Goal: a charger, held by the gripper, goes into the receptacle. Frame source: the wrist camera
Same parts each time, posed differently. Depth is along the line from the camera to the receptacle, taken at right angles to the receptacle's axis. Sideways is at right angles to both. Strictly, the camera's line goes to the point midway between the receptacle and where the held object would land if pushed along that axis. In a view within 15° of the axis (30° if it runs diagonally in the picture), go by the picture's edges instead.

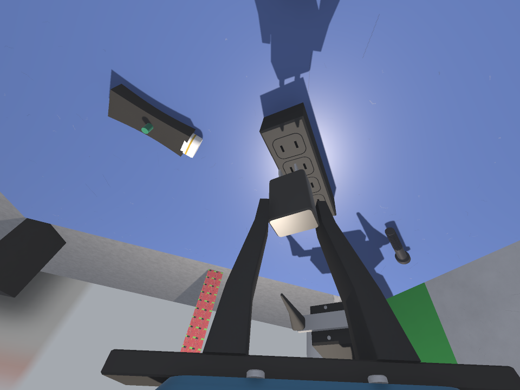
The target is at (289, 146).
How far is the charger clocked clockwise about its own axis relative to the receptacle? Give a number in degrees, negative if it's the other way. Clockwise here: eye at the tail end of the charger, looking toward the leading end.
-1
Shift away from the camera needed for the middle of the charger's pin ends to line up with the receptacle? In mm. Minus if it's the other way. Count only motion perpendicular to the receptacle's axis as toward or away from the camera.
-2
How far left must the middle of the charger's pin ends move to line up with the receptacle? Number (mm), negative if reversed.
1
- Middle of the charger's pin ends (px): (288, 169)
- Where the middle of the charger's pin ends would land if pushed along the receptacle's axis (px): (290, 149)

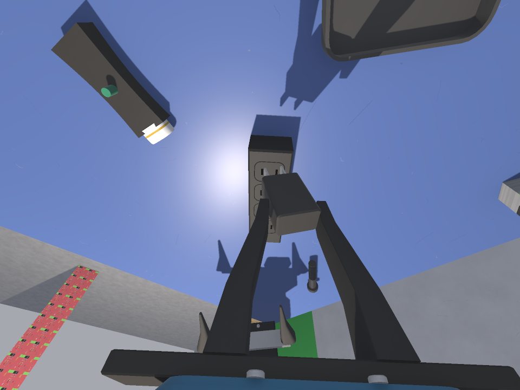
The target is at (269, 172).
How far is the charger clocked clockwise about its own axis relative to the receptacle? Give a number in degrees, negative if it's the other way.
-1
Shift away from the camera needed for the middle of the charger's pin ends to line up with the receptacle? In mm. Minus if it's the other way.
15
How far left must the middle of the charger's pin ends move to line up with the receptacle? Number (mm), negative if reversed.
3
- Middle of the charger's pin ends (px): (272, 170)
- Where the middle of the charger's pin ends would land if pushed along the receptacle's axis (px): (272, 157)

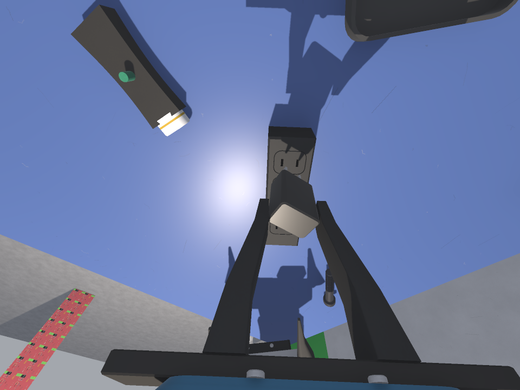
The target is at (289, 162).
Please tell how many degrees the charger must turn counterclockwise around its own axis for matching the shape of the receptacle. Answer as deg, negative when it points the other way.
30
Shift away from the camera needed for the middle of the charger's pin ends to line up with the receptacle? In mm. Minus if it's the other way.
-2
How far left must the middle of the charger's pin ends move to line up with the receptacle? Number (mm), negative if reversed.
0
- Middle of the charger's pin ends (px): (290, 173)
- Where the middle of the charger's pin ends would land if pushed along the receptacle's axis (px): (289, 165)

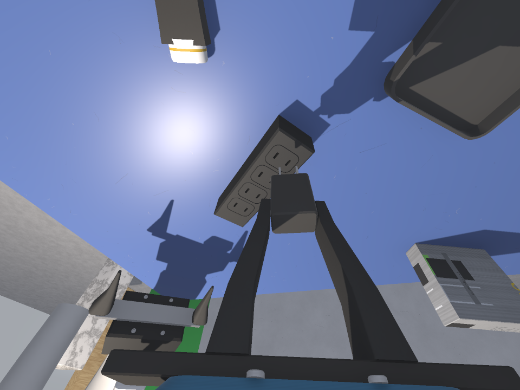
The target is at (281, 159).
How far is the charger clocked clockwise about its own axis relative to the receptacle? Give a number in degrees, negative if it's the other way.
-39
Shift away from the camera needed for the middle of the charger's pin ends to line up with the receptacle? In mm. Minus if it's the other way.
4
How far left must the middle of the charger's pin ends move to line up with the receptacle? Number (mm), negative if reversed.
5
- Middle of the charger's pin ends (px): (288, 170)
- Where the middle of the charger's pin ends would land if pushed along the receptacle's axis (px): (287, 155)

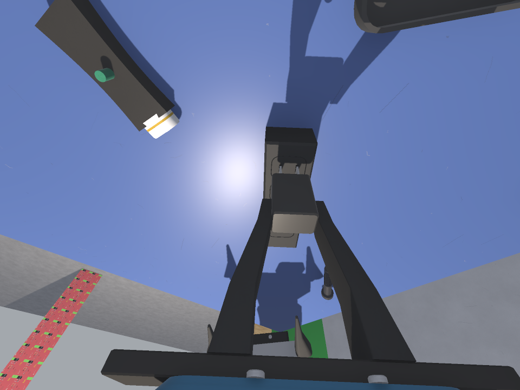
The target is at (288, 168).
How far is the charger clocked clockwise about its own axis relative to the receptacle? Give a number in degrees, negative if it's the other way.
0
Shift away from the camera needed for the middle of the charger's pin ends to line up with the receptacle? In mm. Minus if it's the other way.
0
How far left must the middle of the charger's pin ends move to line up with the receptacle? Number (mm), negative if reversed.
0
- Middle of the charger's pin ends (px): (288, 169)
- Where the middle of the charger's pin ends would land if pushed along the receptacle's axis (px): (288, 168)

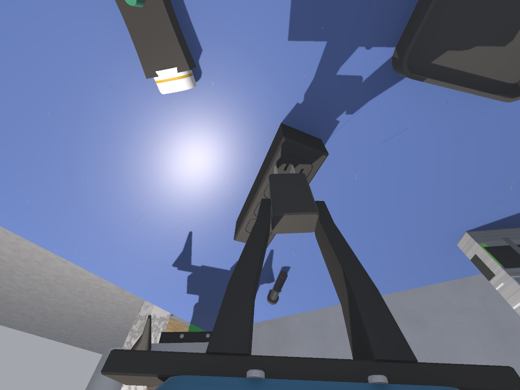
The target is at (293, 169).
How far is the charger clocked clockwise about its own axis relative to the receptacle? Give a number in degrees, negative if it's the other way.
-22
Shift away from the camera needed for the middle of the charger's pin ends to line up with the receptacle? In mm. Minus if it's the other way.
4
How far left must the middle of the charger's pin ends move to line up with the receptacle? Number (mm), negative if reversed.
-8
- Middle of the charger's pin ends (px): (283, 168)
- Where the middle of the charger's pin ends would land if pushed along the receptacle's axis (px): (283, 167)

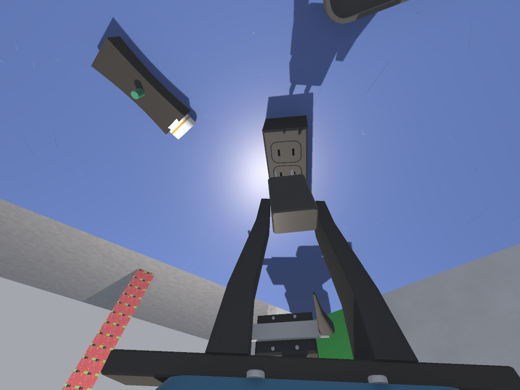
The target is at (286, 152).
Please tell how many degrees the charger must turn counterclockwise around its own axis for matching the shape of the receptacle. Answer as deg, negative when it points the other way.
2
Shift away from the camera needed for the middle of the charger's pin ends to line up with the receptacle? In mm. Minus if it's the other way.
-2
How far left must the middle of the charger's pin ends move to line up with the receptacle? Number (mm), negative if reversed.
-1
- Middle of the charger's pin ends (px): (283, 173)
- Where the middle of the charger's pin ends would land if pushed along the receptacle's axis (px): (285, 154)

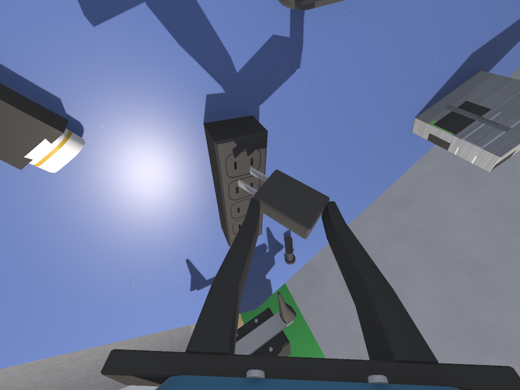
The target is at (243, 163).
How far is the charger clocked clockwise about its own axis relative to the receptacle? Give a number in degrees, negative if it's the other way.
-13
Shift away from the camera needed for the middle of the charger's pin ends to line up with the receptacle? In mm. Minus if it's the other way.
2
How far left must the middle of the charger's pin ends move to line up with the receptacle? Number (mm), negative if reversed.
-4
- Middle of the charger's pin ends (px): (244, 176)
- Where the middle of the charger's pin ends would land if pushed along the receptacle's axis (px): (237, 165)
